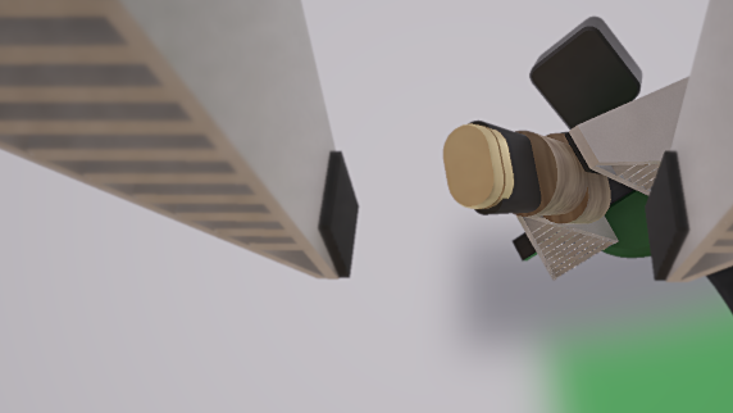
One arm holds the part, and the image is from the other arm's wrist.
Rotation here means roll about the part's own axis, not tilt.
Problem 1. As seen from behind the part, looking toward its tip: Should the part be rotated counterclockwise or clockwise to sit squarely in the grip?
clockwise
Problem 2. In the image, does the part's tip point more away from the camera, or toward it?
toward
